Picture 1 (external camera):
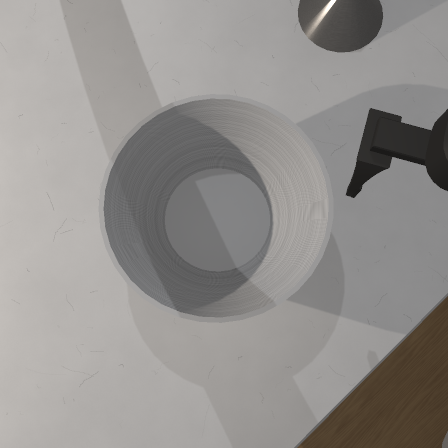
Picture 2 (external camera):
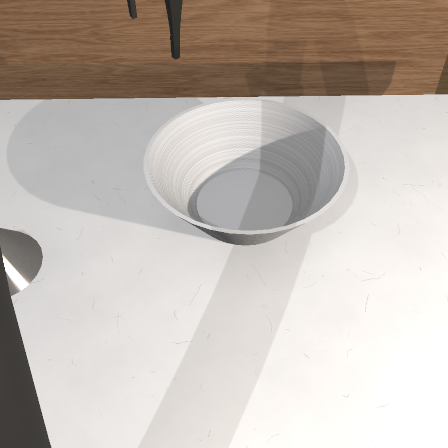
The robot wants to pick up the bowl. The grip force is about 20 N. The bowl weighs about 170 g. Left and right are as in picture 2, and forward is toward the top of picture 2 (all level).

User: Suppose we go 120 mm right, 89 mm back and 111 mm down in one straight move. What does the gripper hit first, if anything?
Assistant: The bowl
